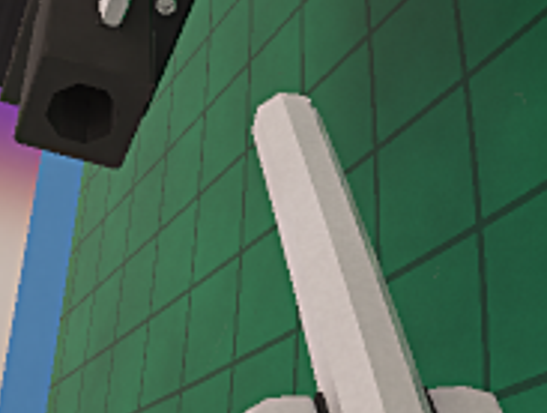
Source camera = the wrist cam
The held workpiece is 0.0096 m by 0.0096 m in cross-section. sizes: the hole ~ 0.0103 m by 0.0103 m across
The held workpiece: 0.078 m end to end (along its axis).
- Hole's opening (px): (82, 114)
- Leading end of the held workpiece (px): (286, 123)
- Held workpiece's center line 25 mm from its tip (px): (318, 220)
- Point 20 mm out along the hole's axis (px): (74, 201)
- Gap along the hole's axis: 1.5 mm
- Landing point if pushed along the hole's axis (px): (284, 117)
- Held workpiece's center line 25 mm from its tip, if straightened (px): (309, 238)
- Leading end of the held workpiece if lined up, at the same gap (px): (81, 120)

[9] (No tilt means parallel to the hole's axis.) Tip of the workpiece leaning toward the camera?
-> No

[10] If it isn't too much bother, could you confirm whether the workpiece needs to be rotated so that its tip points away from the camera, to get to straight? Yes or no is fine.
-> No

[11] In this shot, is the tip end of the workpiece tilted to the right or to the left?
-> It's tilted to the left.
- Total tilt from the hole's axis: 7°
